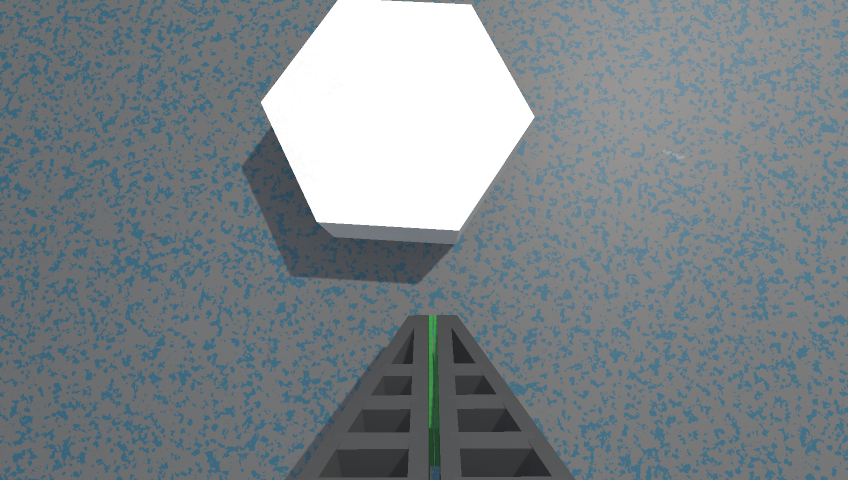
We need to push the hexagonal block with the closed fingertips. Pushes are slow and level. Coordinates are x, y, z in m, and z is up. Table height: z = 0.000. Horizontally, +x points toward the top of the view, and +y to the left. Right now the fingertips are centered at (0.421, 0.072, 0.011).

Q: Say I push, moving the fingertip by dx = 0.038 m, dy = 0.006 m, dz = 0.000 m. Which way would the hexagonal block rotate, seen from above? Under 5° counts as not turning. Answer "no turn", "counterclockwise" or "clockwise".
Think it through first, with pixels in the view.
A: The push goes from (432, 333) to (409, 185).
In the view, it goes mostly up.
The center of mass is at (399, 126).
The push's line passes through the center of mass.
Pushing up, through the center of mass, slides it with almost no turn.
Answer: no turn
